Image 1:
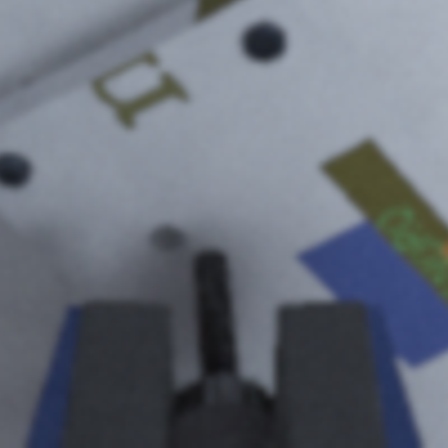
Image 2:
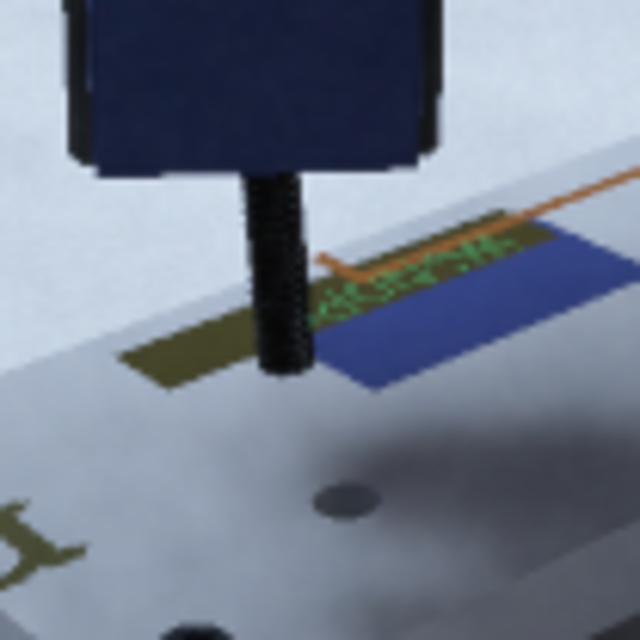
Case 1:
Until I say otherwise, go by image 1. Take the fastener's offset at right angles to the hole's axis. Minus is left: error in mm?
5 mm
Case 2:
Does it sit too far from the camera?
No.
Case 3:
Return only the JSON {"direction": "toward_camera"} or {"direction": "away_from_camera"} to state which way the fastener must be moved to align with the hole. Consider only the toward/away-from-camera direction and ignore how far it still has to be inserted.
{"direction": "away_from_camera"}
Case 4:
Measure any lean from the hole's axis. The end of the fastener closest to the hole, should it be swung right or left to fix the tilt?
It should be swung right.
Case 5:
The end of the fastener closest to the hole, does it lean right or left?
It leans left.
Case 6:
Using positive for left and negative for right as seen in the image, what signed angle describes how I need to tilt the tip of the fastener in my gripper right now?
-3°
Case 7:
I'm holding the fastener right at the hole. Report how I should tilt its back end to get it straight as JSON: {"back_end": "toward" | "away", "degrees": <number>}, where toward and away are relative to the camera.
{"back_end": "away", "degrees": 2}
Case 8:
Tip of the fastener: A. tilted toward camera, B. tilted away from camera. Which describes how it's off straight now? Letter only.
B
